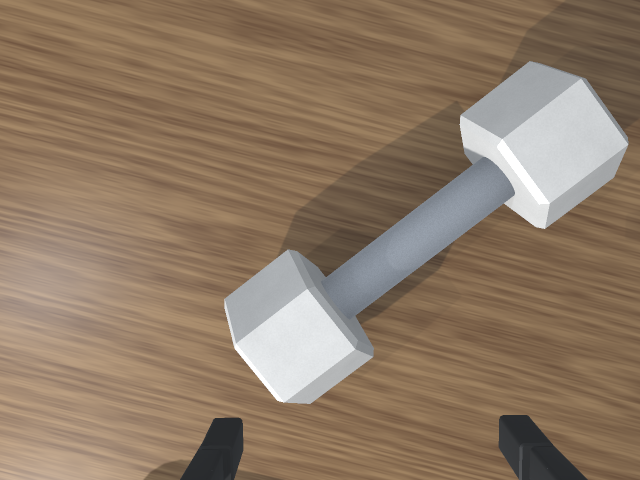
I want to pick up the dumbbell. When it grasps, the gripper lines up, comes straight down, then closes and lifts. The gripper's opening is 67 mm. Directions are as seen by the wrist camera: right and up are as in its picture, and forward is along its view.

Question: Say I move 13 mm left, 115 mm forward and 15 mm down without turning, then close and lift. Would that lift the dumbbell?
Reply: No

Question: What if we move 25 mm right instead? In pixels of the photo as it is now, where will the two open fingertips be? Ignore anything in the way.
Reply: [338, 434] and [594, 432]
